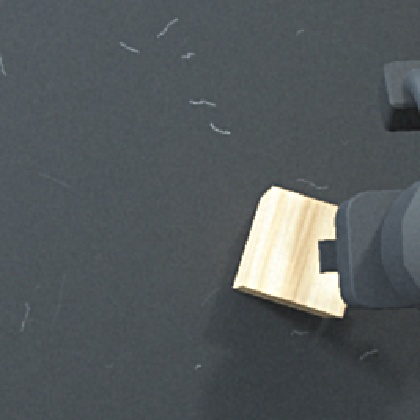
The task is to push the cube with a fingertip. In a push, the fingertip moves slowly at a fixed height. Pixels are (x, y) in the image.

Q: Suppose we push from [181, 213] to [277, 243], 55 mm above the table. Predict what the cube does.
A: It slides along with almost no turn.
